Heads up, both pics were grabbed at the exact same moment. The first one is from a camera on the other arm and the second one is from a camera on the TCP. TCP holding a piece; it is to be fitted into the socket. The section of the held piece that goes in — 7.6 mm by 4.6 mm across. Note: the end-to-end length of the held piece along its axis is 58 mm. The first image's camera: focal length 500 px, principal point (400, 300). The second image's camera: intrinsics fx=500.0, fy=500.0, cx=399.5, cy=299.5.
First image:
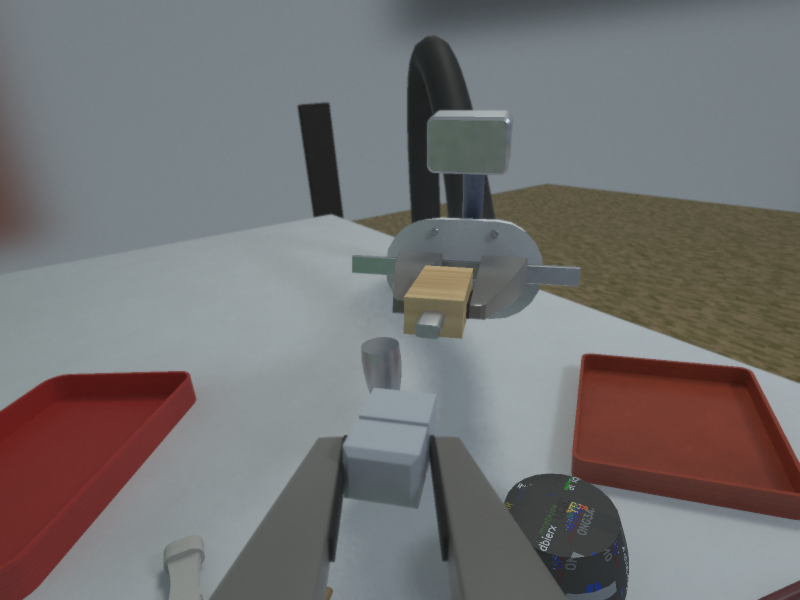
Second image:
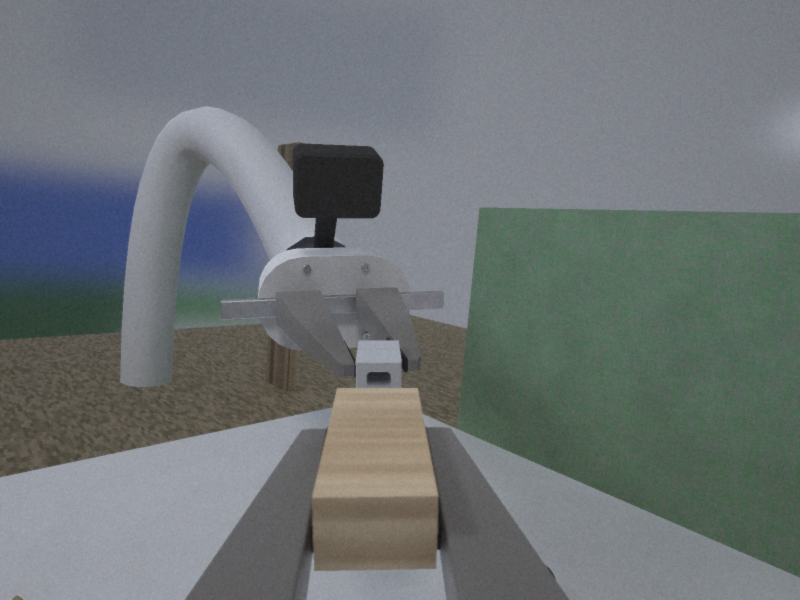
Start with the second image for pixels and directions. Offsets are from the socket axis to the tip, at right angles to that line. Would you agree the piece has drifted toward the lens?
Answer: Yes
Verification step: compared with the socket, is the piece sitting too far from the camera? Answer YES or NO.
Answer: NO
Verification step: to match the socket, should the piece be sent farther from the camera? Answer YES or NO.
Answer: YES
